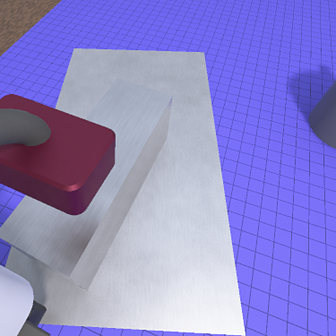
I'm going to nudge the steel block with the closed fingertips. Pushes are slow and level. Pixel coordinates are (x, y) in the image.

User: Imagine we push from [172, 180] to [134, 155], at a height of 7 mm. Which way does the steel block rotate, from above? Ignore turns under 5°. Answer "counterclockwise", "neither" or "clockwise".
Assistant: counterclockwise

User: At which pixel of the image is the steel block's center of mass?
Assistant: [104, 173]

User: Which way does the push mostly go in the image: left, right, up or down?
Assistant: left
